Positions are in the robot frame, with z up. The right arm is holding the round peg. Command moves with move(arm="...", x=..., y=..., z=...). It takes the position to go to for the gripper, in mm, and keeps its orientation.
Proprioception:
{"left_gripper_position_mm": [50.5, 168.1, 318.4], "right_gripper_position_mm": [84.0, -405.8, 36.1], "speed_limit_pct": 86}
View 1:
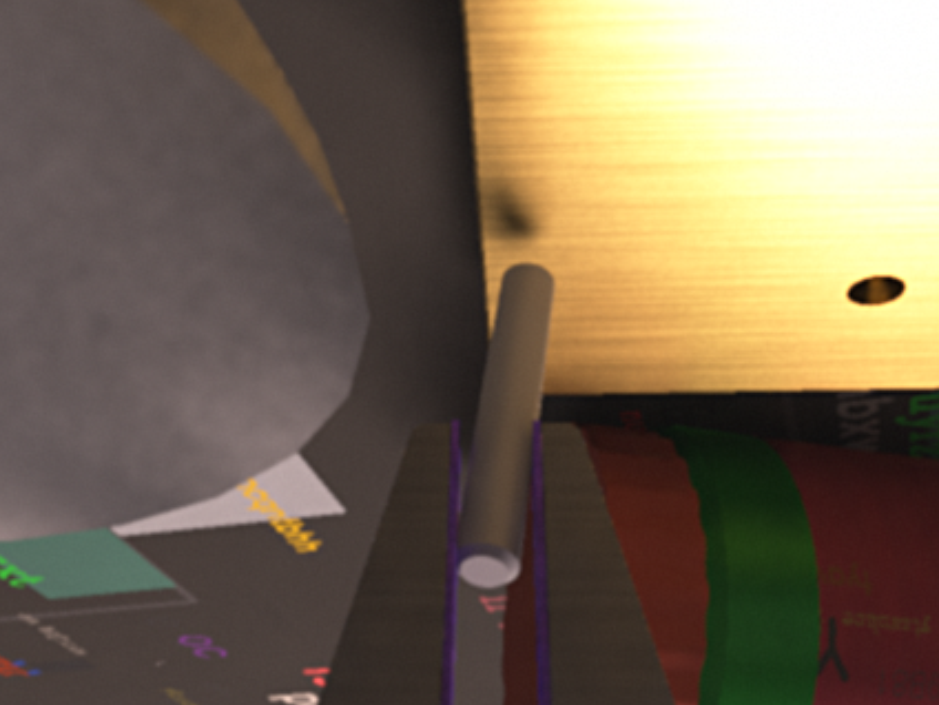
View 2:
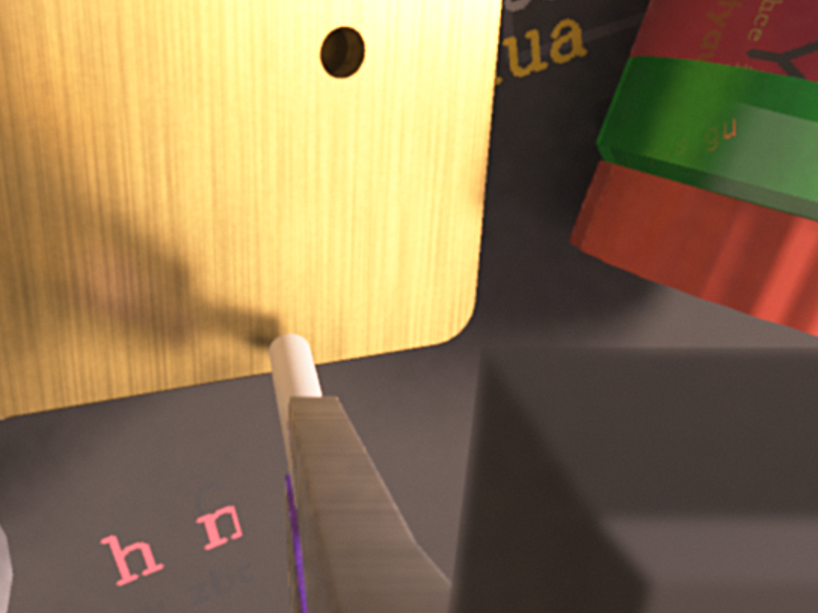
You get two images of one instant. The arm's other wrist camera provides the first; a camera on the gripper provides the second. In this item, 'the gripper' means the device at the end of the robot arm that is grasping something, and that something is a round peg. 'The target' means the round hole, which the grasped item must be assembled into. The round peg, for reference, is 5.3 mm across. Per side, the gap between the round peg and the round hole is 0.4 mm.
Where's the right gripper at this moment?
[84.0, -405.8, 36.1]
